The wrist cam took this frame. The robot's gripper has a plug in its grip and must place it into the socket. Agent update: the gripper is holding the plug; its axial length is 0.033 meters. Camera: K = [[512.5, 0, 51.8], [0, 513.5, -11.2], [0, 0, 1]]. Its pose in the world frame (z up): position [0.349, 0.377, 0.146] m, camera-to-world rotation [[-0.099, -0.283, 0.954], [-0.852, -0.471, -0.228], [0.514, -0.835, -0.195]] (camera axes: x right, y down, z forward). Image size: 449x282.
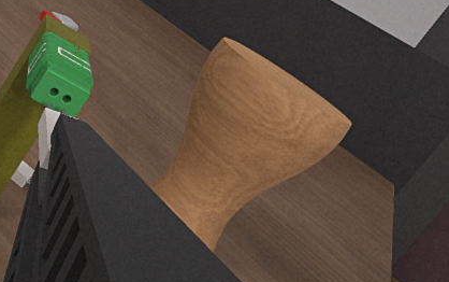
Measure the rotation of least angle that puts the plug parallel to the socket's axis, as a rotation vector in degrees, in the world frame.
[0, -1, -2]
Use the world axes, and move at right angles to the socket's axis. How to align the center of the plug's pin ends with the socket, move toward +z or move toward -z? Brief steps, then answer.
Move to the right ≈ 1.5 mm, along [-0.09, -0.83, 0.55]
Move away from the viewer ≈ -0.8 mm, along [-0.06, -0.55, -0.84]
z: 1.5 × 0.55 + -0.8 × -0.84 = 1.5 mm
=> +z
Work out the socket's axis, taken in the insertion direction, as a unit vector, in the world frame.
[0.99, -0.11, 0.00]
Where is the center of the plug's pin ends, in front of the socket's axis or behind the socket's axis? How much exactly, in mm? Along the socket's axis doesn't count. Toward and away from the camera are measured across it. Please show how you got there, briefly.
Leading end at [56, 108], socket at [60, 95]
Gap along the axis ≈ 7.6 mm
Pushed straight in, it lands at [56, 98]
Its miss has a component of 2.1 px away from the viewer
Scale that way ≈ 2.68 px/mm
Offset = 2.1 / 2.68 = 0.8 mm
=> 0.8 mm behind
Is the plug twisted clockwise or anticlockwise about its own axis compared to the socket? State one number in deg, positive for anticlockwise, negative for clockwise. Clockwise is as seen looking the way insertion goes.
8
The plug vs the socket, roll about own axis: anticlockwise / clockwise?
Anticlockwise
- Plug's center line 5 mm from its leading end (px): [57, 115]
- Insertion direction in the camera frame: [-0.01, -0.23, 0.97]
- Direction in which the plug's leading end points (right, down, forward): [-0.05, -0.23, 0.97]
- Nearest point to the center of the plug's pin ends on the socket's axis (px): [60, 106]
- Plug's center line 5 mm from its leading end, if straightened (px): [56, 115]
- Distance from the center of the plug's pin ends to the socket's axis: 1.7 mm
